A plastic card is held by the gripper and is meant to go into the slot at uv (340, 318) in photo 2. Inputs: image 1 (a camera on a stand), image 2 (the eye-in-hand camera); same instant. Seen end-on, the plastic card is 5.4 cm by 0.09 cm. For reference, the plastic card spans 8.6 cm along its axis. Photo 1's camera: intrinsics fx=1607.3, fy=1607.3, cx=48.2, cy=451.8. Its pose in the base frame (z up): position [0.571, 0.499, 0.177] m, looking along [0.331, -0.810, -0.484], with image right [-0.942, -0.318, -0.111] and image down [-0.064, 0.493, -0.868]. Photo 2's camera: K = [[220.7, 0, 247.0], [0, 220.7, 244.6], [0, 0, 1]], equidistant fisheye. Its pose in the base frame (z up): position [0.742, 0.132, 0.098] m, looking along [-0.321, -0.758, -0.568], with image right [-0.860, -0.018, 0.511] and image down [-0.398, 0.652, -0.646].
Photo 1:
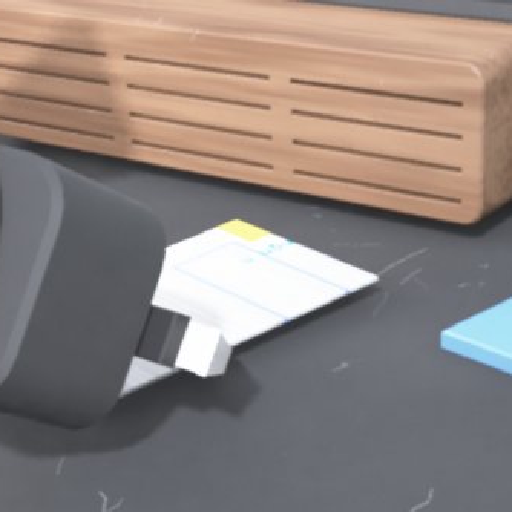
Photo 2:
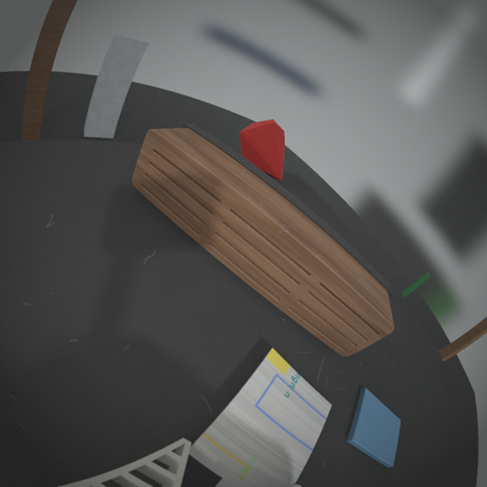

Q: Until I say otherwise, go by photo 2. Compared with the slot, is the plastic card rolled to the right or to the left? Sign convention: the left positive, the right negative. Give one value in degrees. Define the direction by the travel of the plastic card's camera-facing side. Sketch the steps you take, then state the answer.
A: Across its leading end, its midline runs from (274, 349) to (330, 403)
Matched to the slot, that would run from (272, 350) to (331, 403)
So it's rolled about 2° to the right
Answer: -2
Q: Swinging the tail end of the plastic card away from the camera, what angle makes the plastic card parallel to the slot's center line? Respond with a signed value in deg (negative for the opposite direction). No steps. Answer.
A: 7
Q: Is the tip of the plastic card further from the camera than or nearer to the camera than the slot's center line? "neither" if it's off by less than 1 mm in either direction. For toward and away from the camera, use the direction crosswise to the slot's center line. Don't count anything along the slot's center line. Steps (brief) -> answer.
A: Photo 2: leading end at (303, 379), slot at (340, 318)
Photo 1: leading end at (304, 248), slot at (373, 125)
Let g be the gap along the axis, d the offset away from photo 2's camera, and s the offset to the right in photo 2
s ≈ -15.0 mm
In photo 2 it looks 36.0 mm out along the axis: 0.69 g + 0.72 d + 0.06 s = 36.0
In photo 1 it looks 20.3 mm across the axis (down is positive): 0.99 d - 0.17 s = 20.3
Solving: g = 34.8 mm, d = 17.9 mm
Answer: further
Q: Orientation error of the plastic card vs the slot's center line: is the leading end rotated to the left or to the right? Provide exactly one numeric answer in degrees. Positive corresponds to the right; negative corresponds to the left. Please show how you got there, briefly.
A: Leading end at (303, 379)
50 mm back along its center line: (259, 455)
If it were straight, that would be at (276, 463)
The difference has a component of 17.1 px to the left
At about 2.25 px/mm, that's 17.1 / 2.25 = 7.6 mm
Its tail end leans asin(7.6 / 50) = 9° that way, so its leading end points to the right
Answer: 9
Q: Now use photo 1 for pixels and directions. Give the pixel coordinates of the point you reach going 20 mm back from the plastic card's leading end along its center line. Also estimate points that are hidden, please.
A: (248, 272)
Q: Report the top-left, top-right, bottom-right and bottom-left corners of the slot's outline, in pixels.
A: (293, 110), (459, 135), (459, 141), (293, 115)
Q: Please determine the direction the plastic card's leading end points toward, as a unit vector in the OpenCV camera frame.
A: [0.81, -0.37, 0.46]
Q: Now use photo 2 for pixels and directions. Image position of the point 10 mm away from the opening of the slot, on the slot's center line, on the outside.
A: (339, 330)
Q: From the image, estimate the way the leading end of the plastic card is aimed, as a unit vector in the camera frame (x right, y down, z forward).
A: [0.52, -0.31, 0.80]
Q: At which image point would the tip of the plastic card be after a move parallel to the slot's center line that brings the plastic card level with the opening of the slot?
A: (314, 335)
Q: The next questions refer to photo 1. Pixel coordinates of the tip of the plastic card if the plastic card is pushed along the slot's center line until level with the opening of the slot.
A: (376, 206)
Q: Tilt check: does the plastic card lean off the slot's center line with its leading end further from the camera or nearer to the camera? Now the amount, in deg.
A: 10 degrees nearer
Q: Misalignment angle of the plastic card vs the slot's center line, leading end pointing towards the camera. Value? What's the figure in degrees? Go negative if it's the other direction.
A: 10
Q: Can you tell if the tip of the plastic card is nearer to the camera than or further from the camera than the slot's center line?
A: further
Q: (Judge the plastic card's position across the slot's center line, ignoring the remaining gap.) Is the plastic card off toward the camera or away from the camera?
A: away from the camera
